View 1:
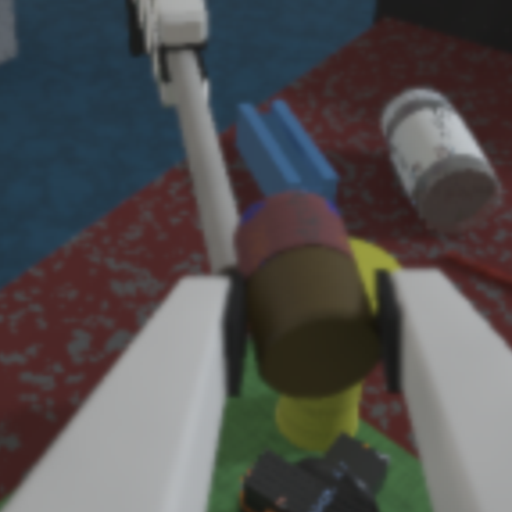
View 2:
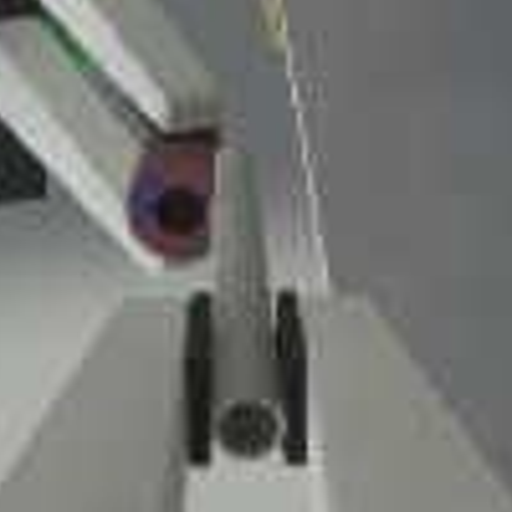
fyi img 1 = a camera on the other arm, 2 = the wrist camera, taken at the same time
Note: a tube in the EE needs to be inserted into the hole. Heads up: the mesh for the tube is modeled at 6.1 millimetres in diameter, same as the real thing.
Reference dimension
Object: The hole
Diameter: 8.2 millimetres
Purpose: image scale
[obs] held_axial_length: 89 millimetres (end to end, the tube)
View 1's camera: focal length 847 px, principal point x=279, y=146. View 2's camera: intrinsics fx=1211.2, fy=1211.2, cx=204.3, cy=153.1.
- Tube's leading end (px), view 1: x=233, y=278
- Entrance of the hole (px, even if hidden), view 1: x=287, y=235
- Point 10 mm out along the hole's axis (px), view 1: x=276, y=194
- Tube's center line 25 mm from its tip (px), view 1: x=210, y=182
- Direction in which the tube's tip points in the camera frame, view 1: [0.21, 0.56, -0.80]
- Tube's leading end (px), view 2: x=234, y=161
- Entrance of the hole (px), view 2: x=179, y=210
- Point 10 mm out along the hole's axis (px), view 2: x=176, y=232
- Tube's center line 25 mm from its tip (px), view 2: x=236, y=207
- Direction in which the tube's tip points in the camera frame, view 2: [0.01, -0.24, 0.97]
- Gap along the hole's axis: 0.001 m
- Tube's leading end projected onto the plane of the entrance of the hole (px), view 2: x=234, y=159
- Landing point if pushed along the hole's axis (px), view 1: x=234, y=282
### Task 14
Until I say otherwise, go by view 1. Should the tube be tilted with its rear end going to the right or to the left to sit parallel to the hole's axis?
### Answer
Right
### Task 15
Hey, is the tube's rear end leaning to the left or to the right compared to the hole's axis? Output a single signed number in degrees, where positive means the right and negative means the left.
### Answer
-2
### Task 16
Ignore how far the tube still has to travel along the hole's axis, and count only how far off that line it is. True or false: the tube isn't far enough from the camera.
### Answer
False
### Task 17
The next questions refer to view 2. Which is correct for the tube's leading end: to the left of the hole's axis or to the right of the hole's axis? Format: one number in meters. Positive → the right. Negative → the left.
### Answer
0.008
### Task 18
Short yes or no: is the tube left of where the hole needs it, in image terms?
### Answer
No
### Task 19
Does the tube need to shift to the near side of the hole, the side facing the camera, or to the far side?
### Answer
far
